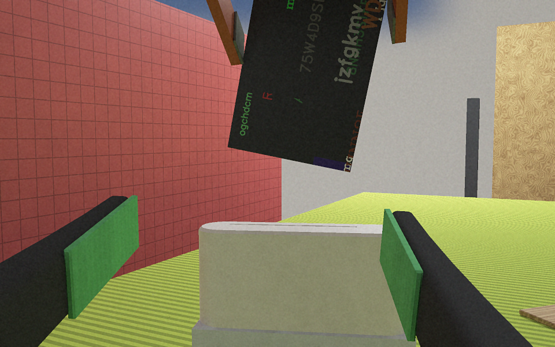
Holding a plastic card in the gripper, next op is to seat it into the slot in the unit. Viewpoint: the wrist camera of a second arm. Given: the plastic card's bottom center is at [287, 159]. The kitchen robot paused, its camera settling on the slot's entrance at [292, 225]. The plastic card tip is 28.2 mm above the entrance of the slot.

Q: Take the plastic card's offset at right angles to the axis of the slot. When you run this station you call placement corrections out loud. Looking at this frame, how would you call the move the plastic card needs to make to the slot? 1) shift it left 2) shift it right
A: 2

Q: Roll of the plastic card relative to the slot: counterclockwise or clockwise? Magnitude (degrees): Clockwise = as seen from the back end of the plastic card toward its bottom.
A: Clockwise, 1°

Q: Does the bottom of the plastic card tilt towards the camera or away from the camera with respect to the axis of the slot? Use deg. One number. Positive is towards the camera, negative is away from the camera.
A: -4

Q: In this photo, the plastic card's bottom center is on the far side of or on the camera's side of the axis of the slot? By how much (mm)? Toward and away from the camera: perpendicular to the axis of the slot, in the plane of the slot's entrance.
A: Can't tell exactly from this view: somewhere between 7.0 mm to the camera's side and 4.0 mm to the far side. I'd look again from closer, or from another side.

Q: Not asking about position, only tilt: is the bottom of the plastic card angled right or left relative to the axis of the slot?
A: Left

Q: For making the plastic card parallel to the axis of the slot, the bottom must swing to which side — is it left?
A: No
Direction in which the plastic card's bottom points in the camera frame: [-0.19, 0.97, 0.14]
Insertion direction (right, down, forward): [0.00, 1.00, 0.07]
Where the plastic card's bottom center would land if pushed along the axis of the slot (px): [287, 224]
